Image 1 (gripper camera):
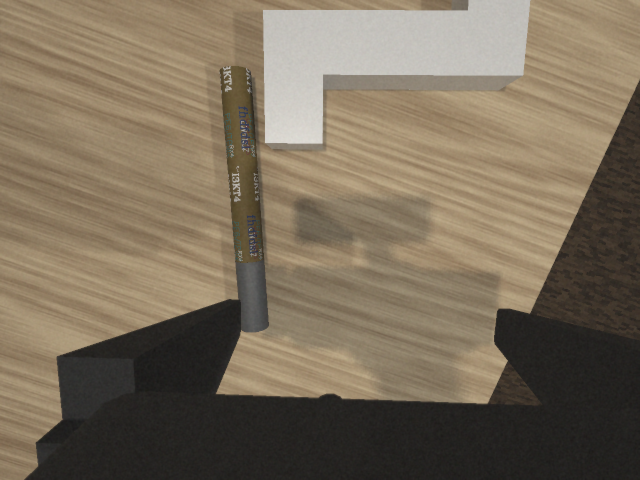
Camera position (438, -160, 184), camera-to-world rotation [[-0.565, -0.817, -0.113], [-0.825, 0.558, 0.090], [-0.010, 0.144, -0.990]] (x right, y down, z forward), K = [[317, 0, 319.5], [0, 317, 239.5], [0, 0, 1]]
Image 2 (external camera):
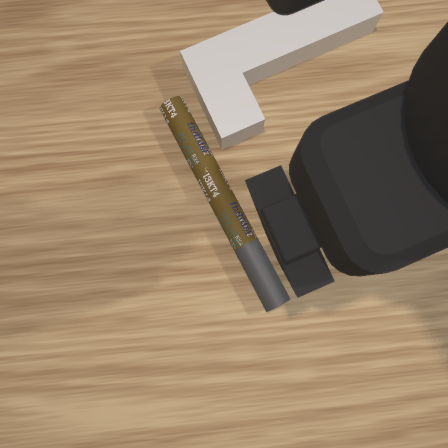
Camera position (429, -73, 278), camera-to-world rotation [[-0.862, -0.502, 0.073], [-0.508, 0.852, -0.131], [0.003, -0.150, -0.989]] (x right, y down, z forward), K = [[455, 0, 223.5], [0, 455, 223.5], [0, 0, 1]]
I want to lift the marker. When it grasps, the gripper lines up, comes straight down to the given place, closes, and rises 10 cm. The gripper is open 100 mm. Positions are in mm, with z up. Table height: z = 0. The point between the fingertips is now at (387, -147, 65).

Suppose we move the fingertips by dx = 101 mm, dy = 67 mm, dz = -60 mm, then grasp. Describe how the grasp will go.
A finger hits the marker on the way in.

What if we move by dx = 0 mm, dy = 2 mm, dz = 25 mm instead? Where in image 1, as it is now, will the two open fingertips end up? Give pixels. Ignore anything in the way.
(215, 349) and (532, 360)

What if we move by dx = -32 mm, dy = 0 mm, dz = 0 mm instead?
(287, 378) and (535, 387)

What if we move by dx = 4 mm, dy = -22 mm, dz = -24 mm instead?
(287, 264) and (504, 271)

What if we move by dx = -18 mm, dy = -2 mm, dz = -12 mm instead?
(275, 336) and (504, 344)

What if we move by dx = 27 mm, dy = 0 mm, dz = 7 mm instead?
(191, 264) and (467, 273)

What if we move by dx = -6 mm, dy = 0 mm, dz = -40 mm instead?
(267, 295) and (459, 302)
